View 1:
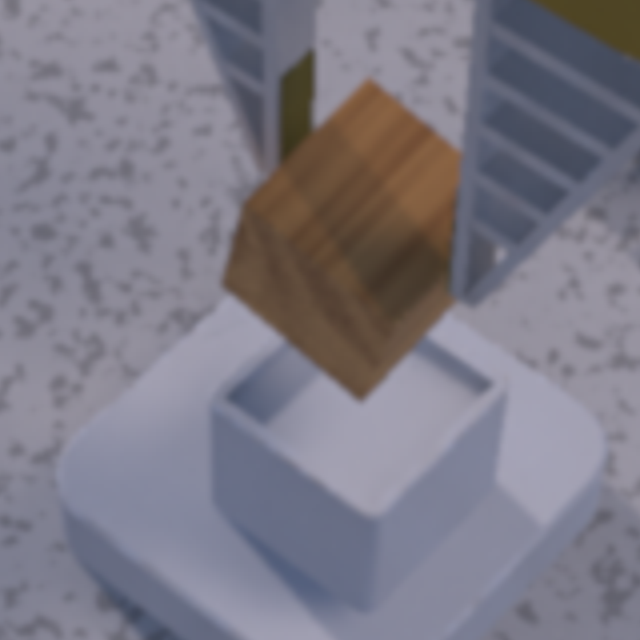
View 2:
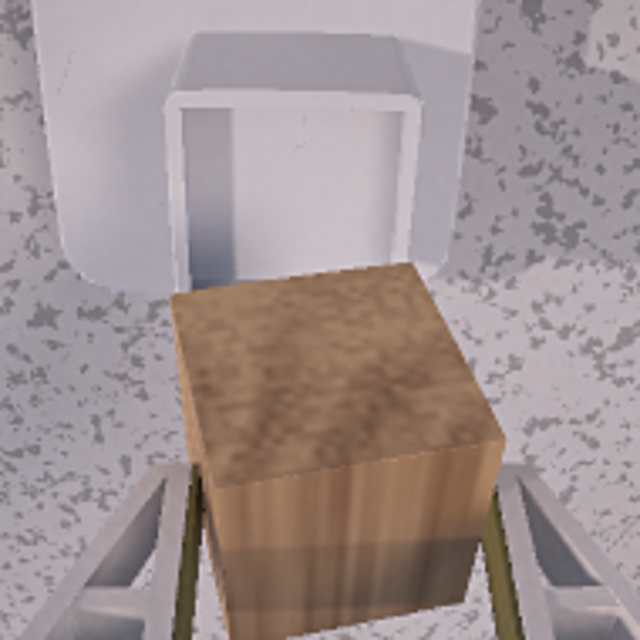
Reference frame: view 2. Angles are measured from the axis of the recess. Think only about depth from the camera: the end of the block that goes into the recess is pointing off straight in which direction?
Toward the camera
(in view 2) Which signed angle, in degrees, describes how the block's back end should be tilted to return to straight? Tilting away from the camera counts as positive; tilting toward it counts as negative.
-5°
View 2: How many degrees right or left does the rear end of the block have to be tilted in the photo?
14° left.
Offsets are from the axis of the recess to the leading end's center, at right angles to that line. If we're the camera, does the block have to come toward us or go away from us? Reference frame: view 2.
toward us
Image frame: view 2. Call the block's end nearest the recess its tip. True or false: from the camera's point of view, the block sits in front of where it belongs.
False
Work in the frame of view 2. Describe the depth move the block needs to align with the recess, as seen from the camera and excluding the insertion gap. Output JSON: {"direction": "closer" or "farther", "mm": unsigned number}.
{"direction": "closer", "mm": 4}
